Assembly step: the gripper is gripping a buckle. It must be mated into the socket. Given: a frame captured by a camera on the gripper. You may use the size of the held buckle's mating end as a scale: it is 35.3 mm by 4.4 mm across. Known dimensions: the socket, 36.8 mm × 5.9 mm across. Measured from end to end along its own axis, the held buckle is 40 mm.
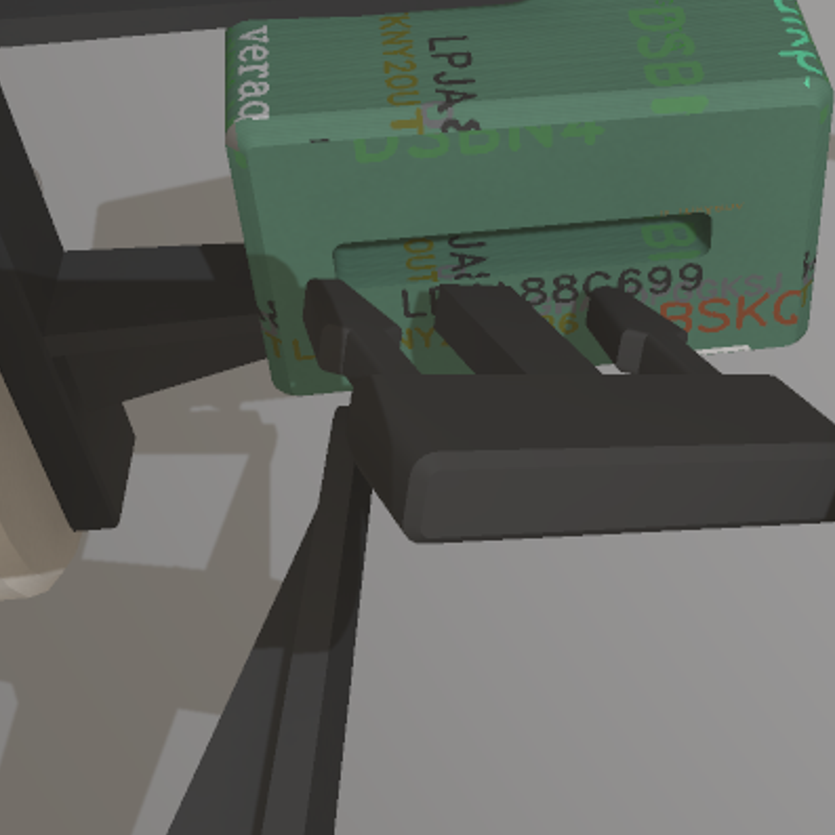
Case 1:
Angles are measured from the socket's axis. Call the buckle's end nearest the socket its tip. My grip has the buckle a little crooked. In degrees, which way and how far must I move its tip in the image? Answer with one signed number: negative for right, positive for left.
-18°
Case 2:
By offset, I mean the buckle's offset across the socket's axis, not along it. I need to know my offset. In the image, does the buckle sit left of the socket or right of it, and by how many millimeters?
Left of it, 6.1 mm
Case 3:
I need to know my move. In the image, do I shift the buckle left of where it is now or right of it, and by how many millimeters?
Right of it, 6.1 mm
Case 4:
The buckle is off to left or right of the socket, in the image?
Left
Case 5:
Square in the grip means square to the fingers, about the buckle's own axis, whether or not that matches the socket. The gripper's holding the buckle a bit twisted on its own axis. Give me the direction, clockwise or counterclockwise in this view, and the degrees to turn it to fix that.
Counterclockwise, 10°
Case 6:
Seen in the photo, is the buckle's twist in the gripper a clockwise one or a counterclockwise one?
It's a clockwise twist.
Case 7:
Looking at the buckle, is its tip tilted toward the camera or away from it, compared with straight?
away
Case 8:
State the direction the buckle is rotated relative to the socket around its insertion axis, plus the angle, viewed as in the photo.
clockwise, 17°
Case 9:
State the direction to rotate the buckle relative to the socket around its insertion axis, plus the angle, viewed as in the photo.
counterclockwise, 17°
